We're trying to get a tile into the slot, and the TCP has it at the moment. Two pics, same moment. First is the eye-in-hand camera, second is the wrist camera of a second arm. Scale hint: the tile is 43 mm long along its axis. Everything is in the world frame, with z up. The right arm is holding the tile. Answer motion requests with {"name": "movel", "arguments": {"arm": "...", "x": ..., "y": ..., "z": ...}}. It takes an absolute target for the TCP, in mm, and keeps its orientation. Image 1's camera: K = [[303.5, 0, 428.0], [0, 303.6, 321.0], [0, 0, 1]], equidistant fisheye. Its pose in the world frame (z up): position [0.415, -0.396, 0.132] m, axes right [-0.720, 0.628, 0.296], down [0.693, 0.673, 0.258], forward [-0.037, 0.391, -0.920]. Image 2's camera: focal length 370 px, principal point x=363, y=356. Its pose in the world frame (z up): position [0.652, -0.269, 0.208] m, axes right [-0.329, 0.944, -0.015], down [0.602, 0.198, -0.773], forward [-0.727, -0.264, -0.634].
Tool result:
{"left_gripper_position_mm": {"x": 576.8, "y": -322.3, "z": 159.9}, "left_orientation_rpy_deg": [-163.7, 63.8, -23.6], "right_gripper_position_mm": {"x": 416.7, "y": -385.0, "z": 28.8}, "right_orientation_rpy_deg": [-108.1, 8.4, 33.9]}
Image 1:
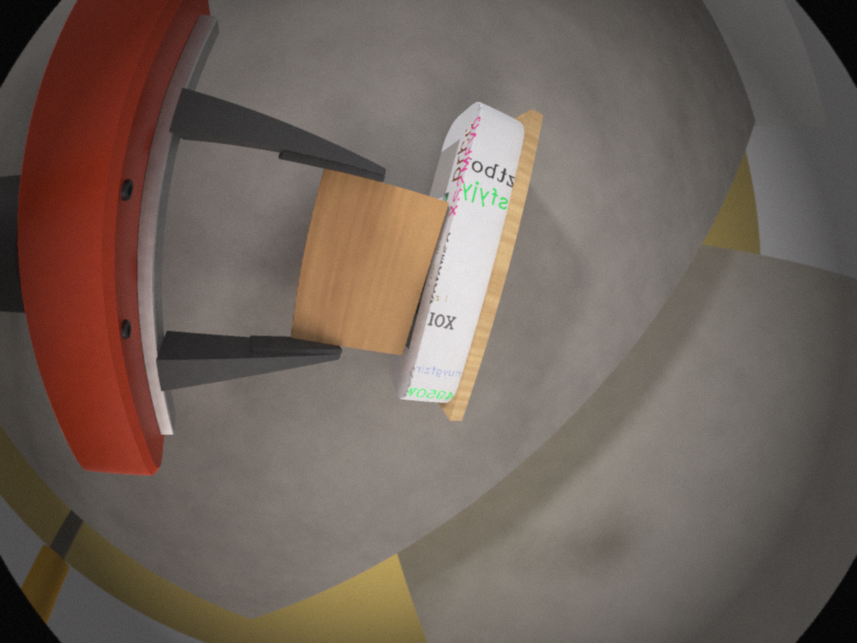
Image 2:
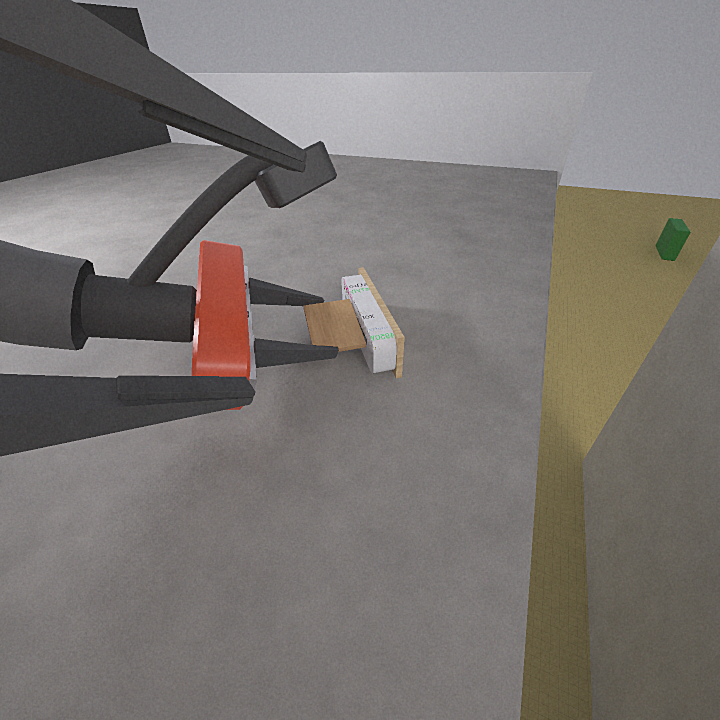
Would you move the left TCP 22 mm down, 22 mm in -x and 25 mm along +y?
{"name": "movel", "arguments": {"arm": "left", "x": 554.8, "y": -297.3, "z": 137.9}}
